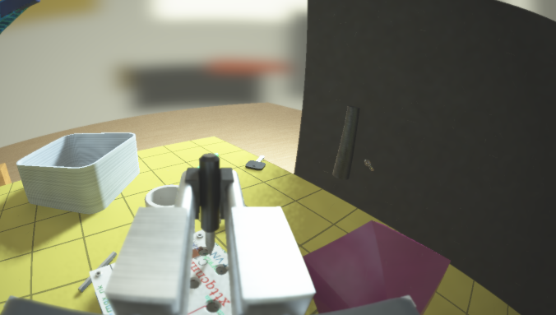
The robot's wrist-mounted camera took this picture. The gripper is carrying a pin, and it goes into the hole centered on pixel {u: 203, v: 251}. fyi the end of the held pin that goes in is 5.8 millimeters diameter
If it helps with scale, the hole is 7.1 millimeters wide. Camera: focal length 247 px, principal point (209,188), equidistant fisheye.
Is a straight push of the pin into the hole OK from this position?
Not yet. Tilt the pin's rear end 4° closer to the camera, pivoting on its leading end. Move the pin 4.2 mm left and 6.2 mm farther from the camera. Then guide it straight in.
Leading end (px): (210,255)
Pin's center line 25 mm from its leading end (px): (210,221)
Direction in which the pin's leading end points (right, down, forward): [0.01, 0.91, 0.41]
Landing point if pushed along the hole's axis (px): (210,257)
